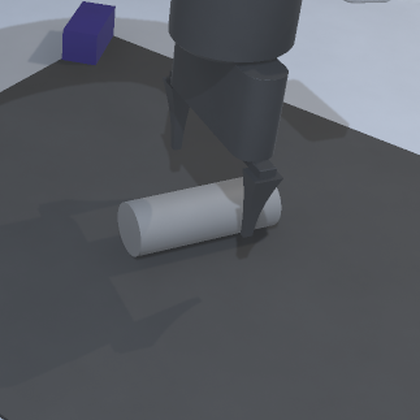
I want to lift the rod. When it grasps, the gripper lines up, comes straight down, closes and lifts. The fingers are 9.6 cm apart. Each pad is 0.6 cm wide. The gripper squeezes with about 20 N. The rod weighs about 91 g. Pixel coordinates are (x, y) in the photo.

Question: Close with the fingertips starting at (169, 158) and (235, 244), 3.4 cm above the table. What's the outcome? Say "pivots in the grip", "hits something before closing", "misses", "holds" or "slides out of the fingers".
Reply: slides out of the fingers
